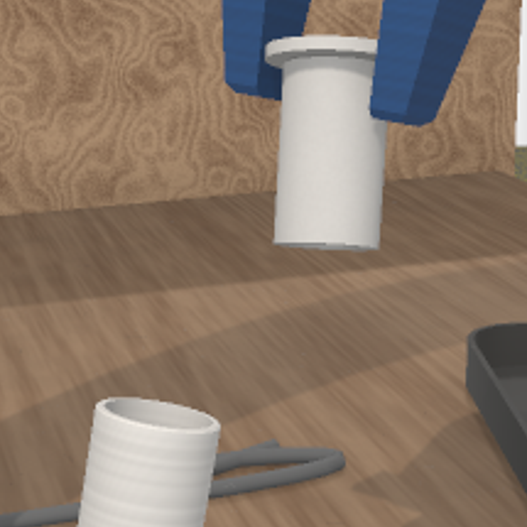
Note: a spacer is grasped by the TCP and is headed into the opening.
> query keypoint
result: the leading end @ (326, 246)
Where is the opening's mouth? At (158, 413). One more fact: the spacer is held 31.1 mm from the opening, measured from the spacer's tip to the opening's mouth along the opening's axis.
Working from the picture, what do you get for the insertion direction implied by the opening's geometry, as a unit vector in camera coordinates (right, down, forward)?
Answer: [-0.17, 0.94, 0.31]
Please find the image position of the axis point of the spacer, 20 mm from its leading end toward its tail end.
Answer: (333, 119)
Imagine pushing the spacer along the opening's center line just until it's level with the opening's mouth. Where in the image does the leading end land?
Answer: (290, 431)
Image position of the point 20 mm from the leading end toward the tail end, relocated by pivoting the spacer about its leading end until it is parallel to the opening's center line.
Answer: (350, 120)
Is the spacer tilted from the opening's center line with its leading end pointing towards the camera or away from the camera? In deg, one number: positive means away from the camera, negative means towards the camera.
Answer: -9
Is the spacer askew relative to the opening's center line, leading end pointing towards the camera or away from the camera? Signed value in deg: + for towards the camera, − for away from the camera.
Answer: 9
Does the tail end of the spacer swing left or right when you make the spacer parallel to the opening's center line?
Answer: right
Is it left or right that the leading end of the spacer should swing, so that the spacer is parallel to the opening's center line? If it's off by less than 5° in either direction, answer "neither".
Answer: left
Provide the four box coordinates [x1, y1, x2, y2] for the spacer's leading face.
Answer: [273, 242, 378, 250]
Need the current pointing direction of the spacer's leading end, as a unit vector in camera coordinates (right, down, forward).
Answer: [-0.05, 0.99, 0.16]
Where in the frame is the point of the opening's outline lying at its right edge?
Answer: (212, 423)
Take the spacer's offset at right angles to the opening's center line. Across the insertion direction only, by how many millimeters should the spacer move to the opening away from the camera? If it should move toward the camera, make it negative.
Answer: -5 mm
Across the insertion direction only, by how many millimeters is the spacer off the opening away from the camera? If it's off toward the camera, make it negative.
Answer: +5 mm
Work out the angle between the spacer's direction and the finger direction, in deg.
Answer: 11
